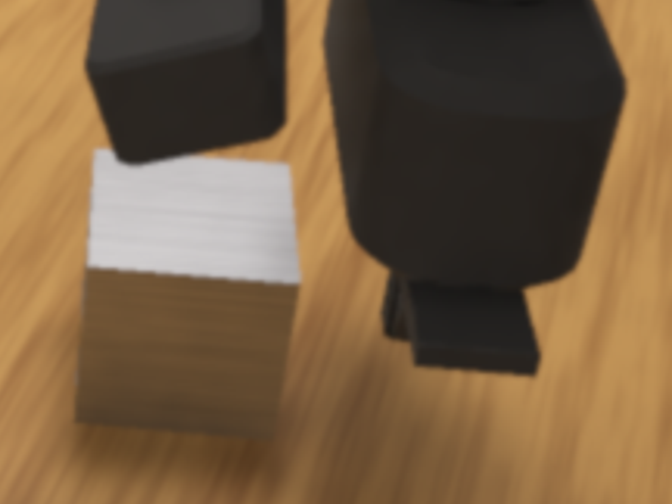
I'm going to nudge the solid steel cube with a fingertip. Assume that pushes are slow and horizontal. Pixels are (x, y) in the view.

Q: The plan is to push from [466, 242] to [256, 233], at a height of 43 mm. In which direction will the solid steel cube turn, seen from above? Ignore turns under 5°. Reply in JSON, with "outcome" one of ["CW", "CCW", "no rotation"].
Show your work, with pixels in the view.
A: In the view, it goes mostly left.
The center of mass is at [182, 292]. Projected to the push's height, it's at [190, 230].
The push's line passes through the center of mass.
Pushing left, through the center of mass, slides it with almost no turn.
Answer: {"outcome": "no rotation"}
